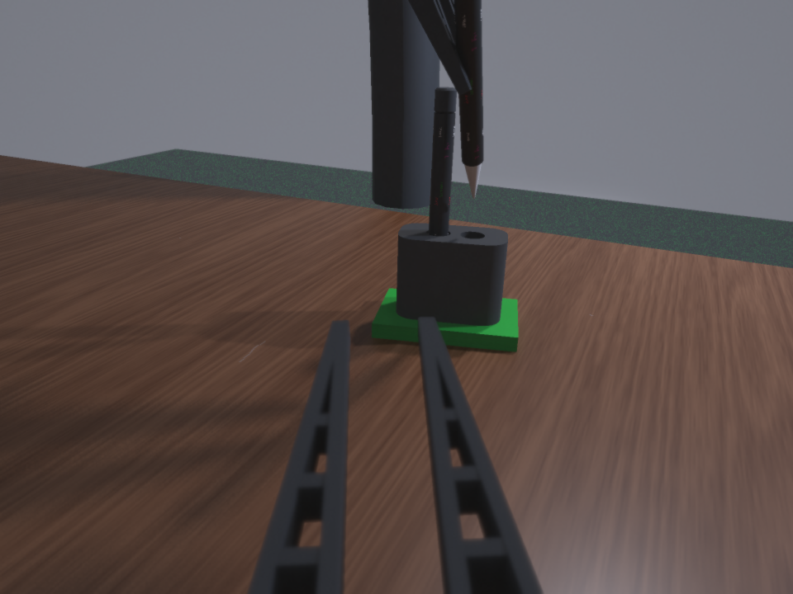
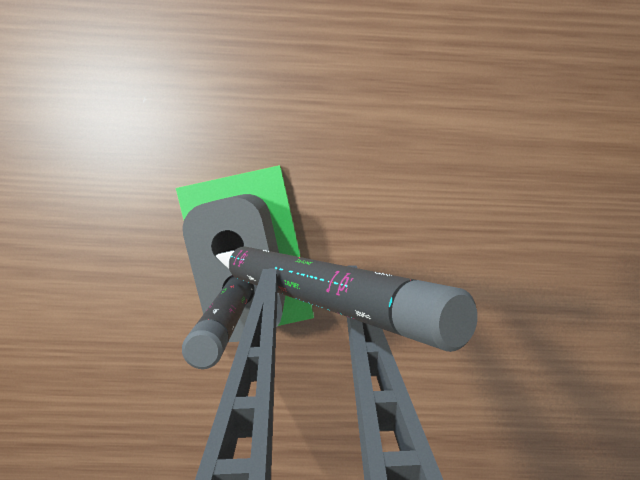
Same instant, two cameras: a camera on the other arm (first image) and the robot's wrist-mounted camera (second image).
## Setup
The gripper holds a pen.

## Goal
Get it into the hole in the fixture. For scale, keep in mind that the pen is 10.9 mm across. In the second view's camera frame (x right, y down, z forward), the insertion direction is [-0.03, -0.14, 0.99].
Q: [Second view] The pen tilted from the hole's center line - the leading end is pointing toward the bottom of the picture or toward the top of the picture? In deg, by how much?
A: 2° down
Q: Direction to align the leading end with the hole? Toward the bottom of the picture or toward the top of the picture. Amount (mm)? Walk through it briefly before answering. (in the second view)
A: Leading end at (217, 256), hole at (227, 246)
Gap along the axis ≈ 20.1 mm
Pushed straight in, it lands at (226, 248)
Its miss has a component of 2.2 px toward the bottom of the picture
Scale that way ≈ 2.45 px/mm
Offset = 2.2 / 2.45 = 0.9 mm
Answer: 0.9 mm up
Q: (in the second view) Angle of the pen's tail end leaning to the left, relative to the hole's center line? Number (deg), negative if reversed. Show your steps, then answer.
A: Leading end at (217, 256)
50 mm back along its center line: (277, 272)
If it were straight, that would be at (186, 284)
The difference has a component of 88.1 px to the right
At about 3.64 px/mm, that's 88.1 / 3.64 = 24.2 mm
Its tail end leans asin(24.2 / 50) = 29° that way, so its leading end points to the left
Answer: -29
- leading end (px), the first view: (473, 198)
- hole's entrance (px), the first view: (472, 235)
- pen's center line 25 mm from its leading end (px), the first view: (472, 160)
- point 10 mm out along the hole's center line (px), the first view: (473, 217)
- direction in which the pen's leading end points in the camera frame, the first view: [0.12, 0.62, 0.77]
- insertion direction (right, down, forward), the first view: [-0.02, 0.92, 0.39]
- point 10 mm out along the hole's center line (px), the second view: (223, 249)
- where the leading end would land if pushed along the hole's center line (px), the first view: (471, 234)
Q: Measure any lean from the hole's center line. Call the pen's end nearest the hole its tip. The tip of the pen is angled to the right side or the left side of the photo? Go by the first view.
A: It is angled to the right side.
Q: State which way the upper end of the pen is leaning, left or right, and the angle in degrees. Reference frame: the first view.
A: Left, 5 degrees
